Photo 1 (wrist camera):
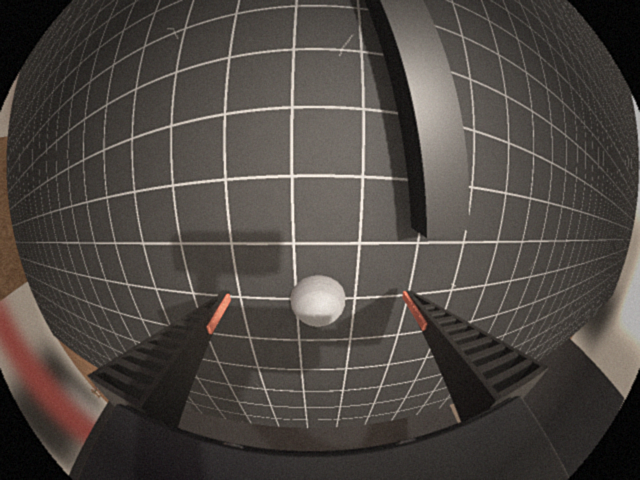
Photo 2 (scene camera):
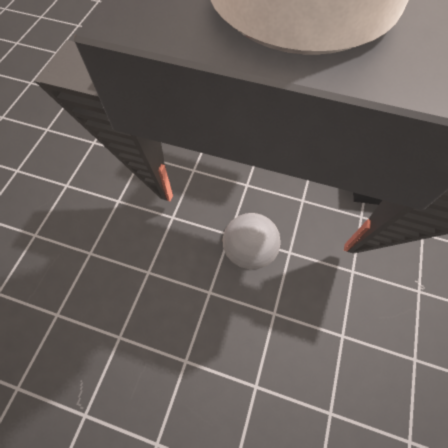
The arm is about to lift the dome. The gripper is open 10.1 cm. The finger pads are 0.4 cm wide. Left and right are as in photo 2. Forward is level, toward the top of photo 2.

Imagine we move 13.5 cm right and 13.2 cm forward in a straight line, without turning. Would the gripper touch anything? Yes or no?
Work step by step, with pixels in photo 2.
Path of the gripper's tip: [254, 222] to [427, 64]
Height above the table: 1.1 cm to 1.1 cm
After 4.3 cm, a finger hits the bar at [397, 187].
Answer: Yes
